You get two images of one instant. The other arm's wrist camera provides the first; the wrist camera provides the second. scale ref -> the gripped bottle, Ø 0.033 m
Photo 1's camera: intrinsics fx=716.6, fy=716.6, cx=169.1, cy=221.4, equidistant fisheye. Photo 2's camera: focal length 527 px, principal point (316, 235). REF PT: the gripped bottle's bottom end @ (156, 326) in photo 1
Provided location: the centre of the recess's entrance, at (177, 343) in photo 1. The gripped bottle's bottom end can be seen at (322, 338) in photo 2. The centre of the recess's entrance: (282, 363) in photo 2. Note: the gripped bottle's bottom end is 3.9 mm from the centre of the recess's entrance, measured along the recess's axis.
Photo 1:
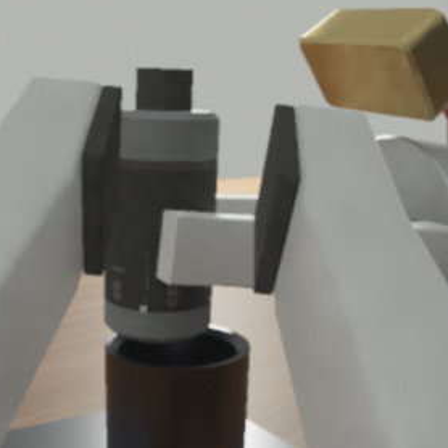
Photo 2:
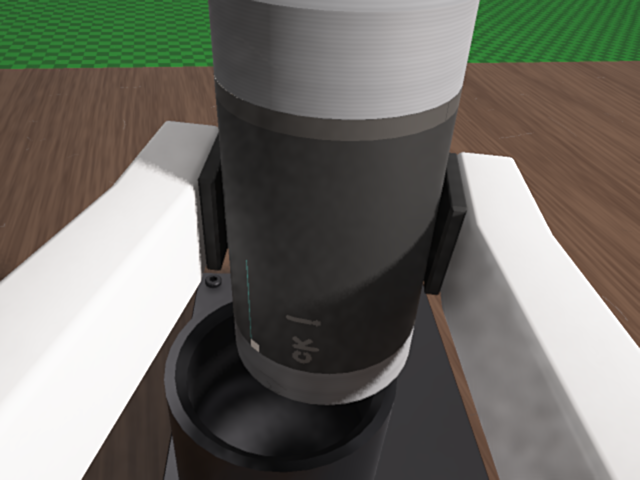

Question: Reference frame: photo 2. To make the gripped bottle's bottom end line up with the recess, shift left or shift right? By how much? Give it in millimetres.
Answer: 7.3 mm left
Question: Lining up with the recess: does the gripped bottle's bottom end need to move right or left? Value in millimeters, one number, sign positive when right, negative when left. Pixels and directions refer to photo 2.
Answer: -7.3
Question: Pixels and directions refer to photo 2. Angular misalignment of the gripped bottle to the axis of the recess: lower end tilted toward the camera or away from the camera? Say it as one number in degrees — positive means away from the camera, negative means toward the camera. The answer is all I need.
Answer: 0
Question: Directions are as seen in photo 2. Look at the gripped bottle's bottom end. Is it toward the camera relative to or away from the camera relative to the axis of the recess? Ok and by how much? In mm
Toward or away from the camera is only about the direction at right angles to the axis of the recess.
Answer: 3.6 mm away
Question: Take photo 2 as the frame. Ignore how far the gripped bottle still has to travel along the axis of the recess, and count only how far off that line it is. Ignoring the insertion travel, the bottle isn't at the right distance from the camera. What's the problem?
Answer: It's too far from the camera.
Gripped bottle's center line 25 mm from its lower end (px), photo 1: (159, 247)
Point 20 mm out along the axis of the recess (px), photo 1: (178, 279)
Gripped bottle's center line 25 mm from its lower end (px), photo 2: (328, 234)
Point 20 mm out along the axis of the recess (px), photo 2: (287, 285)
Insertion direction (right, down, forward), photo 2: [-0.07, 0.81, 0.59]
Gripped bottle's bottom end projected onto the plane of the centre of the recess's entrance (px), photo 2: (321, 352)
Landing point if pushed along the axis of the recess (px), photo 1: (156, 338)
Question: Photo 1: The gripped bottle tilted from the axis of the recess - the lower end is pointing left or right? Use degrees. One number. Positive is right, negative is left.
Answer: -1
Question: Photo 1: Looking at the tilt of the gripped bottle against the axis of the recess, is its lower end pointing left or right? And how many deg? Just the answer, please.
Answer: 1 deg left
